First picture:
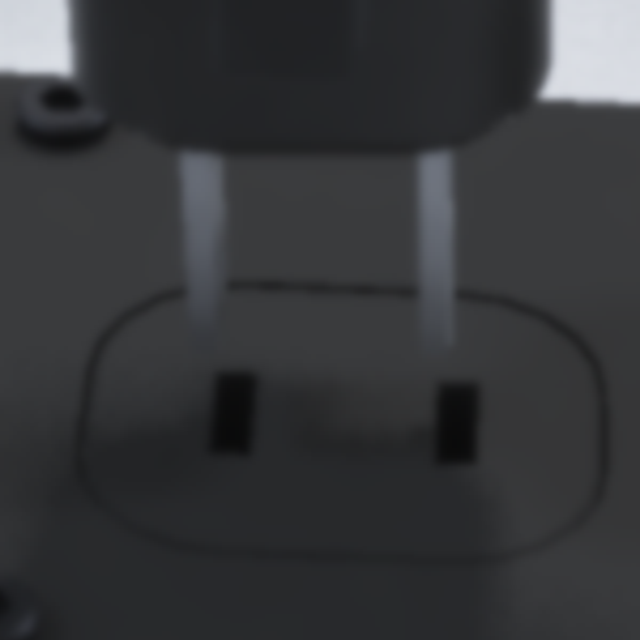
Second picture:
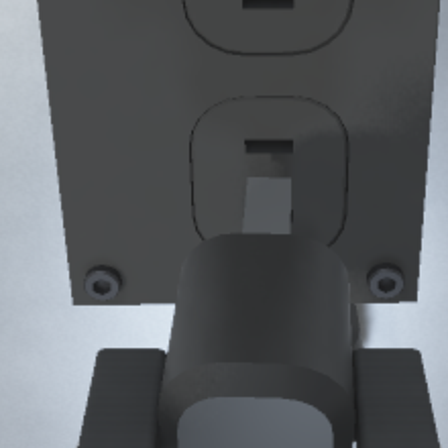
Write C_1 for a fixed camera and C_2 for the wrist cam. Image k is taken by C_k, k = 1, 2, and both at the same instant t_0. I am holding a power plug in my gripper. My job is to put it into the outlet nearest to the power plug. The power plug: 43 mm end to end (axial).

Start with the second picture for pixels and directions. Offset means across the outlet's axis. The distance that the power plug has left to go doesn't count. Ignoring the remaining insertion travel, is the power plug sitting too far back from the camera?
Yes.
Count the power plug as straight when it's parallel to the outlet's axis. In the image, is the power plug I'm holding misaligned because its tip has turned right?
Yes
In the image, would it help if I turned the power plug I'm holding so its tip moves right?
No
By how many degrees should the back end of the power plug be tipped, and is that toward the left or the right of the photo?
2.7°, toward the right.
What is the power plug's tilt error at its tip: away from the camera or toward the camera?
The tip is off by 3.1° toward the camera.
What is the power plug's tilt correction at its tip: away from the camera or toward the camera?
The tip needs 3.1° away from the camera.
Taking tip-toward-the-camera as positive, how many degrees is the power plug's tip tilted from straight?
3.1 degrees
